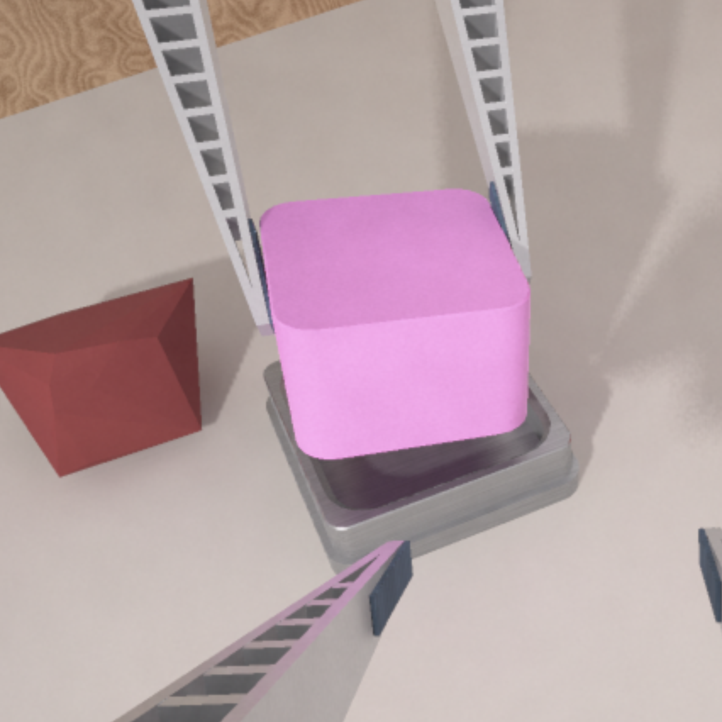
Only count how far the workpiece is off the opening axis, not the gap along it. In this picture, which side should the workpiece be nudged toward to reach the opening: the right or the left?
It should be nudged toward the right.
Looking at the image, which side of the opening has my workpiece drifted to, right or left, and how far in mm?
Left, 2 mm
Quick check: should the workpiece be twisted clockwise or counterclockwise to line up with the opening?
counterclockwise
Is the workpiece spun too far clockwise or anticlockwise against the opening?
clockwise
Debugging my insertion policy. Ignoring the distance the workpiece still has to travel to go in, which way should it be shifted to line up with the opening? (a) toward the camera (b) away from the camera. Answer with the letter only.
b
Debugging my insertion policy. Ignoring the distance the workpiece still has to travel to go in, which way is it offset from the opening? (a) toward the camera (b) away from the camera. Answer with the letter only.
a
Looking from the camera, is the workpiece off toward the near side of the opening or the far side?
Near side
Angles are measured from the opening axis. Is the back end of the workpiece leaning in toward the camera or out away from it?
away
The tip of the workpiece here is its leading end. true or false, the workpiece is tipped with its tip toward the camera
true
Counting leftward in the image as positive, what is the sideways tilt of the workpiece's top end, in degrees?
-4°
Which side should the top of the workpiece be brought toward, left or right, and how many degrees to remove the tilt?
Left, 4°
